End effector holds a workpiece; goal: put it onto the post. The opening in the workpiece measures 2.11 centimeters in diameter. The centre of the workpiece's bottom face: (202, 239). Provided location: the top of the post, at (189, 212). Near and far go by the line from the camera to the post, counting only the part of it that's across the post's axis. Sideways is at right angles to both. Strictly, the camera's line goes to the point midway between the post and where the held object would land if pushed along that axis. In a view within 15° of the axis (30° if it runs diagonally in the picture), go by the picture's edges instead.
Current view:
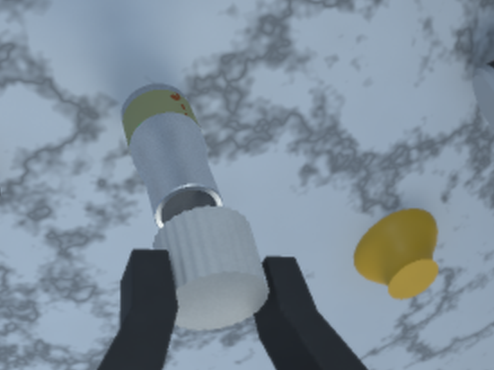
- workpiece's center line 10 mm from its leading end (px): (209, 271)
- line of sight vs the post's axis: 45°
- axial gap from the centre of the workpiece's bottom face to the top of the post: 12.8 mm
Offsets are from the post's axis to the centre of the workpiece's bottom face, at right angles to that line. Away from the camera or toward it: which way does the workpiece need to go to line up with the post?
away
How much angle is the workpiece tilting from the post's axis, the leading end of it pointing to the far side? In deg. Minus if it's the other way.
-6
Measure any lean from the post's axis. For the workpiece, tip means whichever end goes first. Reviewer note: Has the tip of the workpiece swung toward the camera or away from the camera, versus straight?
The tip has swung 6° toward the camera.
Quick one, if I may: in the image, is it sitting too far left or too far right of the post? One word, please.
right
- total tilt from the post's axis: 6°
